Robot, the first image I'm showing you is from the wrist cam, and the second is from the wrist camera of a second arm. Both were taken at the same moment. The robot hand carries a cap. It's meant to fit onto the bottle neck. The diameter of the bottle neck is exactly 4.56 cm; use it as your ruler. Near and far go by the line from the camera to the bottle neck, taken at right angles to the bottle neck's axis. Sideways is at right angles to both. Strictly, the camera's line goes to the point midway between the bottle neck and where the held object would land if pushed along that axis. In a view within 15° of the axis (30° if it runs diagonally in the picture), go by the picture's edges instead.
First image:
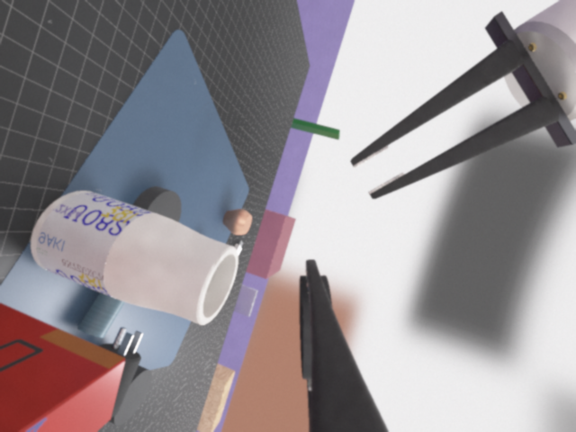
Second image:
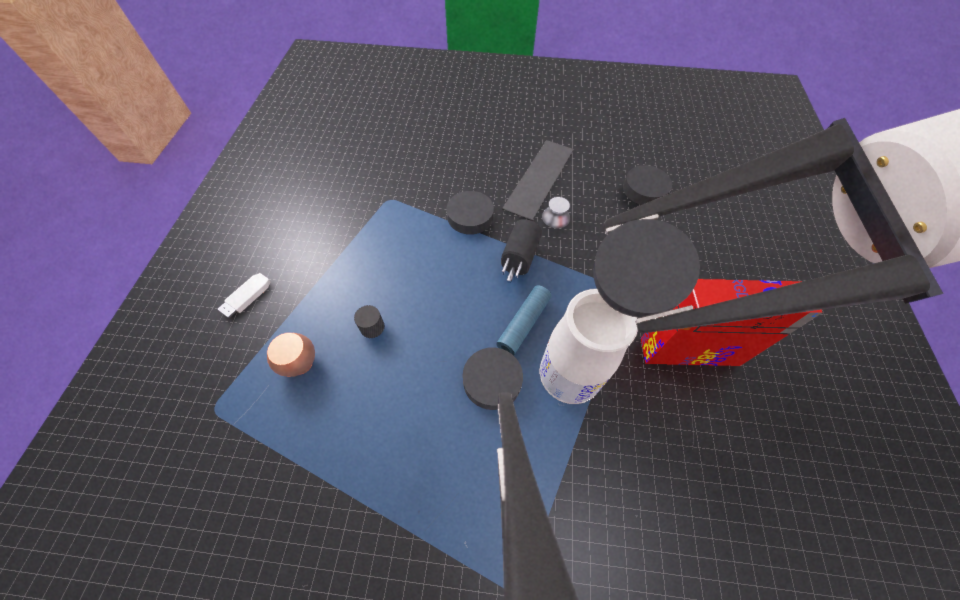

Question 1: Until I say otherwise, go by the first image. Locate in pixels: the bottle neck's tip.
(220, 285)
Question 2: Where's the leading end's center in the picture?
(300, 324)
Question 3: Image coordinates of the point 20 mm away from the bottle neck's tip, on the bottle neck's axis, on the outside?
(253, 297)
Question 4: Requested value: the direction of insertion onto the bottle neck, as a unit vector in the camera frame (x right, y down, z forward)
[-0.94, -0.29, 0.17]
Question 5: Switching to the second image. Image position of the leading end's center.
(641, 272)
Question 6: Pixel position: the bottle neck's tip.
(602, 318)
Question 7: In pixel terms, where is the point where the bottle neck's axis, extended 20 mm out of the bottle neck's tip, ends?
(611, 302)
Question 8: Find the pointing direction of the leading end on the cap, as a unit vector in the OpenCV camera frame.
[0.21, 0.23, 0.95]
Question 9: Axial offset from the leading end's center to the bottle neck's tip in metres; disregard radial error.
0.0499 m
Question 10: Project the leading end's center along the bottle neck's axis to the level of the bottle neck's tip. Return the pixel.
(613, 316)
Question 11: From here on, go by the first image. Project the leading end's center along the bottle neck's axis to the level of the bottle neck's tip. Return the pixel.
(214, 291)
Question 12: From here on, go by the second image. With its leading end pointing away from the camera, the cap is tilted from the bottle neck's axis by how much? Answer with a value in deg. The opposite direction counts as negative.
+21
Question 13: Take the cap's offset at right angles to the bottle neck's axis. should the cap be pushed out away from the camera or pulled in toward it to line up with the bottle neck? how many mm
pulled in toward the camera, 5.5 mm
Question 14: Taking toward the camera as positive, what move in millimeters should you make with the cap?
5.5 mm
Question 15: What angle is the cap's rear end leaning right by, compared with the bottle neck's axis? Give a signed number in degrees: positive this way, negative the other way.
-1
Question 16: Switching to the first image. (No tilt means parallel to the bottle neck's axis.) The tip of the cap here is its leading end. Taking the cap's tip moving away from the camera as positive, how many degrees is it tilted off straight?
-5°
